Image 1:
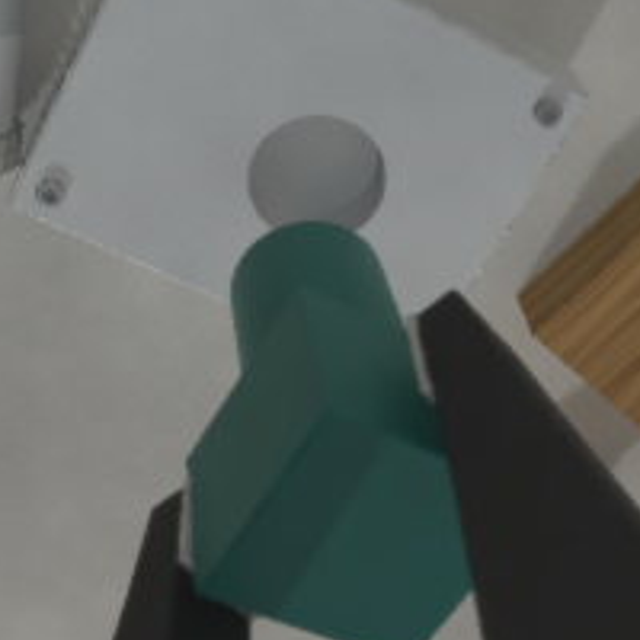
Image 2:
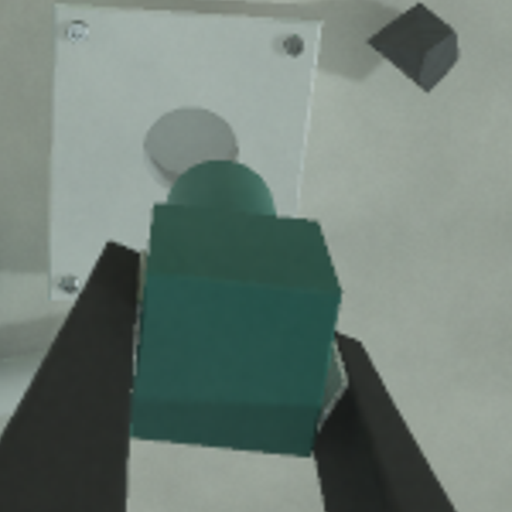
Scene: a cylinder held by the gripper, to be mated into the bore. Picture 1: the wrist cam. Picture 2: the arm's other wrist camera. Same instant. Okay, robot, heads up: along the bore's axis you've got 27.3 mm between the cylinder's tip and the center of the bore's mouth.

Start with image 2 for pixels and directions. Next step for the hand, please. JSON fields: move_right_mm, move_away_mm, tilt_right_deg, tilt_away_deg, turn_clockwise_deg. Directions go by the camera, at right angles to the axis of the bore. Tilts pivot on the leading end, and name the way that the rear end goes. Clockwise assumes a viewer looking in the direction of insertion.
{"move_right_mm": -5.2, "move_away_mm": -1.2, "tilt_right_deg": 1, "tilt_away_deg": 4, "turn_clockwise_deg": 0}
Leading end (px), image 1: (308, 291)
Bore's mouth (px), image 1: (317, 180)
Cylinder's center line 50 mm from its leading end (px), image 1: (367, 526)
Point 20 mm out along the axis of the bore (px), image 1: (325, 237)
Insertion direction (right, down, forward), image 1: [-0.02, -0.36, 0.93]
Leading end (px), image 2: (219, 211)
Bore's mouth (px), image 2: (190, 151)
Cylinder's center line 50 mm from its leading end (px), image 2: (230, 353)
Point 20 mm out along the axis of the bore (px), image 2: (192, 190)
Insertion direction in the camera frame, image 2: [0.00, -0.34, 0.94]
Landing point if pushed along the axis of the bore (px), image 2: (213, 155)
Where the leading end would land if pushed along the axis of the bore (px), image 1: (298, 207)
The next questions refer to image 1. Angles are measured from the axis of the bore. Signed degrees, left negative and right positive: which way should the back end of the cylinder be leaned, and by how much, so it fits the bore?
-4°
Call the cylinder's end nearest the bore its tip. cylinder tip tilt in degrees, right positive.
-4
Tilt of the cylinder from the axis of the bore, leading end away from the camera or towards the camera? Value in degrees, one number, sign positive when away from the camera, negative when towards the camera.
-1
